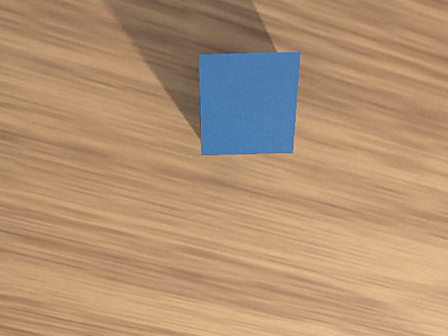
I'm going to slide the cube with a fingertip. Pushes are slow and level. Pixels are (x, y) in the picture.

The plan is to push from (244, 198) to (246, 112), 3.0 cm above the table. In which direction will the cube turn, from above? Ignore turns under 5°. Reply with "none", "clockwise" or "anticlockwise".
none

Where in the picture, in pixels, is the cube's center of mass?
(242, 102)

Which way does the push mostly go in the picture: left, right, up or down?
up
